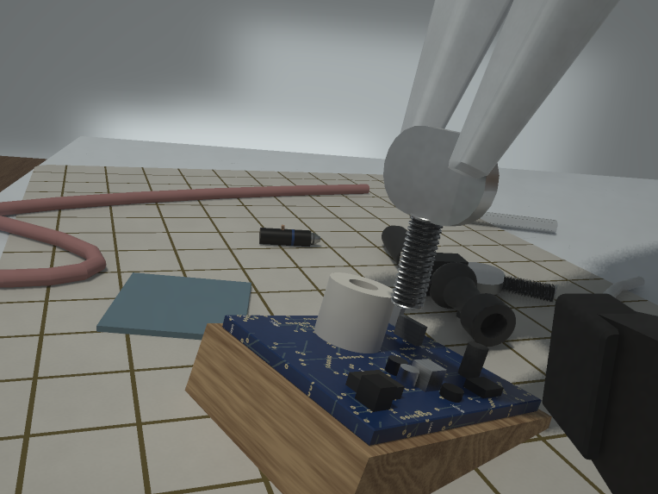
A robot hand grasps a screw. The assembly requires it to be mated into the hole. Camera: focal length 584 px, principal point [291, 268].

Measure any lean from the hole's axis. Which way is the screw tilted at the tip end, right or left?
Right
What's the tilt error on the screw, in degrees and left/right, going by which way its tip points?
5° right
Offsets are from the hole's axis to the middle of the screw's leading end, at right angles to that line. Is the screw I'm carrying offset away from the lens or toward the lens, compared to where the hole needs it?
It's offset toward the lens.
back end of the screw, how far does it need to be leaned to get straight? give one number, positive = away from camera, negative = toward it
+6°
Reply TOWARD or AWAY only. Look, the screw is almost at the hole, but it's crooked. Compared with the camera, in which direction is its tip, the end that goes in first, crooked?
AWAY
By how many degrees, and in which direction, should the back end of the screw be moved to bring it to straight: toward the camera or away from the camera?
6°, away from the camera
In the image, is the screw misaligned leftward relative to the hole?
No
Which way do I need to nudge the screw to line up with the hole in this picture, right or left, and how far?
Left, 11.7 mm
